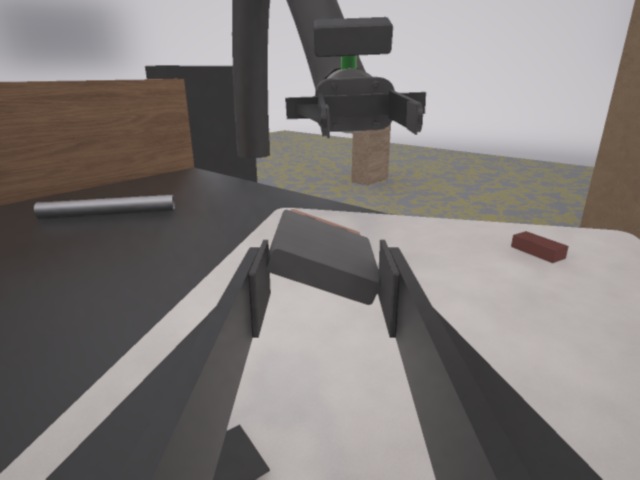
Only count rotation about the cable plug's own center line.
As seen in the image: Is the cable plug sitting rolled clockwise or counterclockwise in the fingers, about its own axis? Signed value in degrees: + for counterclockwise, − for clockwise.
-20
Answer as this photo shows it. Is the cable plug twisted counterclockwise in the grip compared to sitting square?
No
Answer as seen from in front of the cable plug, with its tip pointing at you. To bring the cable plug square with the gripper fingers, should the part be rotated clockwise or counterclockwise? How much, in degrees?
20° clockwise
